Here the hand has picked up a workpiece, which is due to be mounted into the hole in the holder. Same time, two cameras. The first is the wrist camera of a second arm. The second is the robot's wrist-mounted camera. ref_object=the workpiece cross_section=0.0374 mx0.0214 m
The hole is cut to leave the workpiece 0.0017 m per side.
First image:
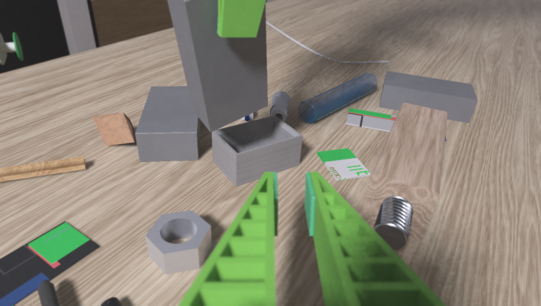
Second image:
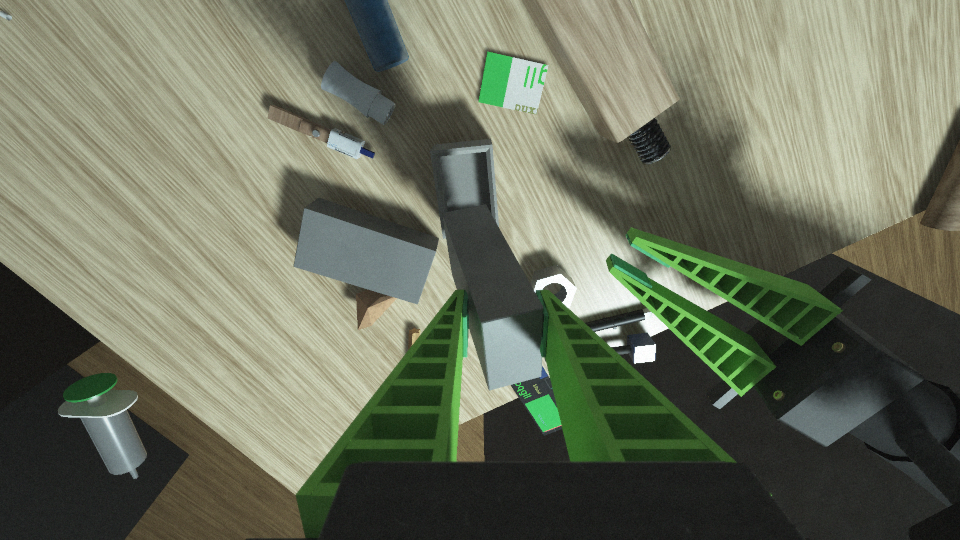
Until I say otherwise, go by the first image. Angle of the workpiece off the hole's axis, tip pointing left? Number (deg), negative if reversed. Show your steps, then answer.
Tip at (230, 108)
50 mm back along its center line: (220, 30)
If it were straight, that would be at (230, 18)
The difference has a component of 8.1 px left
At about 2.06 px/mm, that's 8.1 / 2.06 = 3.9 mm
Its rear end leans asin(3.9 / 50) = 4° that way, so its tip points right
Answer: -4
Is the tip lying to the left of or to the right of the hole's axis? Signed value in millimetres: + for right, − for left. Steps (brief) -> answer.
Tip at (230, 108), hole at (257, 133)
Gap along the axis ≈ 20.9 mm
Pushed straight in, it lands at (230, 139)
Its miss has a component of 26.5 px left
Scale that way ≈ 1.62 px/mm
Offset = 26.5 / 1.62 = 16.4 mm
Answer: -16.4
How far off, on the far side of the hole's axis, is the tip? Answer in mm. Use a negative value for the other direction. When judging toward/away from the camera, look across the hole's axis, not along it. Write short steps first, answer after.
The first image: tip at (230, 108), hole at (257, 133)
The second image: tip at (467, 240), hole at (466, 194)
Let g be the gap along the axis, d the offset away from the first image's camera, and s the offset to the right in the first image
s ≈ -16.3 mm
In the first image it looks 13.6 mm out along the axis: 0.87 g + 0.49 d + 0.02 s = 13.6
In the second image it looks 2.6 mm across the axis (right is positive): -0.94 d + 0.34 s = 2.6
Solving: g = 20.9 mm, d = -8.7 mm
Answer: -8.7
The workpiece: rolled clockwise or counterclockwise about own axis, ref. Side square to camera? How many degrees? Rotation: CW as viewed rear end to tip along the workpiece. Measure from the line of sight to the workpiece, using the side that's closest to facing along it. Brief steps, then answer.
Across its tip, its midline runs from (201, 121) to (258, 96)
Square to the camera, that would run from (198, 112) to (262, 104)
So it's rolled about 25° counterclockwise
Answer: Counterclockwise, 25°
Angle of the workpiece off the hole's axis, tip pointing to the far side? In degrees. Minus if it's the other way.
17
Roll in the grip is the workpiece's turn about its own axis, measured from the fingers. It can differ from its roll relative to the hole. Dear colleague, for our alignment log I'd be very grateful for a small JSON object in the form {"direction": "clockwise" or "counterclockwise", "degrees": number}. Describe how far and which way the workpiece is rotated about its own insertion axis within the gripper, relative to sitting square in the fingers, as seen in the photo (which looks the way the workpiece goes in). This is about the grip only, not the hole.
{"direction": "counterclockwise", "degrees": 5}
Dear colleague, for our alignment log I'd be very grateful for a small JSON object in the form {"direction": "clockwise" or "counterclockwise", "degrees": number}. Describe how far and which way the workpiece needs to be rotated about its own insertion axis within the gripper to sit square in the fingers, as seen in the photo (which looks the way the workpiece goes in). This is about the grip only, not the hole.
{"direction": "clockwise", "degrees": 5}
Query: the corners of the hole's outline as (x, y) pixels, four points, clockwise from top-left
(219, 132), (273, 118), (295, 134), (238, 150)
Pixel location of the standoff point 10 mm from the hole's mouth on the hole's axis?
(257, 119)
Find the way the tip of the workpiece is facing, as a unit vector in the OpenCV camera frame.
[0.01, 0.65, 0.76]
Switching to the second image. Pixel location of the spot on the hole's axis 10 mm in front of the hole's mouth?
(466, 199)
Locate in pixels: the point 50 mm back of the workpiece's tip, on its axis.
(495, 306)
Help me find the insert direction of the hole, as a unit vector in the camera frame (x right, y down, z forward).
[-0.01, -0.43, 0.90]
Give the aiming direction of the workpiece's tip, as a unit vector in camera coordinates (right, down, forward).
[-0.24, -0.59, 0.77]
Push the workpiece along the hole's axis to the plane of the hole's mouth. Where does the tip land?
(468, 227)
